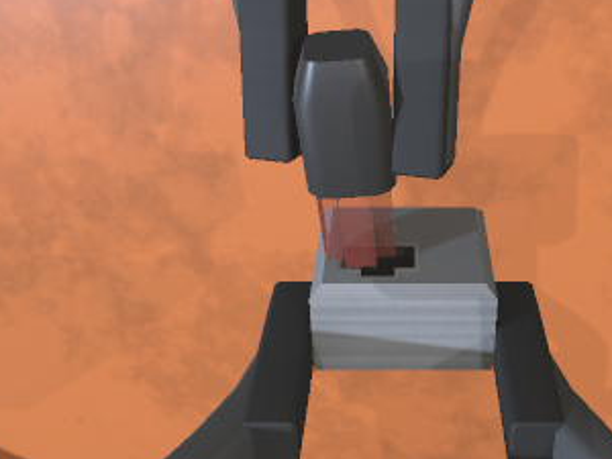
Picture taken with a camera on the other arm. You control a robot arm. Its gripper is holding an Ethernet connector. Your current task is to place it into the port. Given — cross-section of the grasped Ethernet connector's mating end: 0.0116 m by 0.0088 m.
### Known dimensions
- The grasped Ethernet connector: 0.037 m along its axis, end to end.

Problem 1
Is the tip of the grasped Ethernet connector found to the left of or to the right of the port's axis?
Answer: Left
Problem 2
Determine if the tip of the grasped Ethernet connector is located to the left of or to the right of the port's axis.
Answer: Left
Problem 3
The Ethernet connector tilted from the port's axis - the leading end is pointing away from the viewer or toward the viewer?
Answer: Away
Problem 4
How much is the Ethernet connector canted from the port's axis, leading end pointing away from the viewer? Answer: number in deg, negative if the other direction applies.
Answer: 8
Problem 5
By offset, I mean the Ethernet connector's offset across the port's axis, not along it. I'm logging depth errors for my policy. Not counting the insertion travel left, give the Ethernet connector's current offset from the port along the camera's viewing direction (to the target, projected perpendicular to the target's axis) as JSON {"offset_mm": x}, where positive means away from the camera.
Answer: {"offset_mm": 1.9}
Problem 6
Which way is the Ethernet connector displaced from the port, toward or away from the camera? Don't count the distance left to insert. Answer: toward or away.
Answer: away
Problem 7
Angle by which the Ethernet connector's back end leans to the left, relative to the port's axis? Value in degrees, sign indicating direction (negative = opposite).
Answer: 4
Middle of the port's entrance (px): [378, 257]
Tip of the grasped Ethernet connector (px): [361, 246]
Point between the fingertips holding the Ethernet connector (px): [348, 161]
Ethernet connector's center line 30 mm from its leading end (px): [342, 88]
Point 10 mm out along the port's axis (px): [377, 204]
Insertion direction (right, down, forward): [0.00, 0.85, 0.53]
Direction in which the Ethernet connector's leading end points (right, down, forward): [0.06, 0.76, 0.64]
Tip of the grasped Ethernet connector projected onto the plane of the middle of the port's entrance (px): [361, 251]
